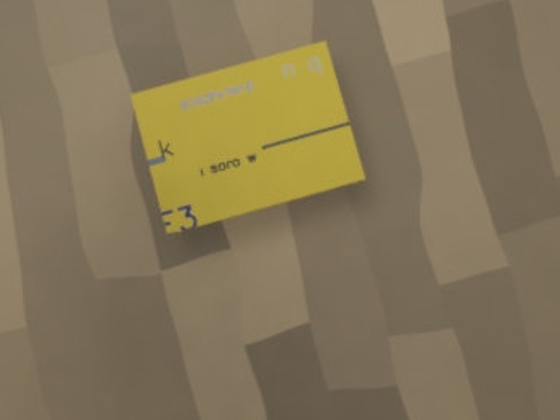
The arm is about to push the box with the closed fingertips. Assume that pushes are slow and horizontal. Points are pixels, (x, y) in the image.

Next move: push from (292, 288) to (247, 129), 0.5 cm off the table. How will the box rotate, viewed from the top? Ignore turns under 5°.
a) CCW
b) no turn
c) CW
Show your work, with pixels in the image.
In the image, it goes mostly up.
The center of mass is at (249, 139).
The push's line passes through the center of mass.
Pushing up, through the center of mass, slides it with almost no turn.
Answer: b
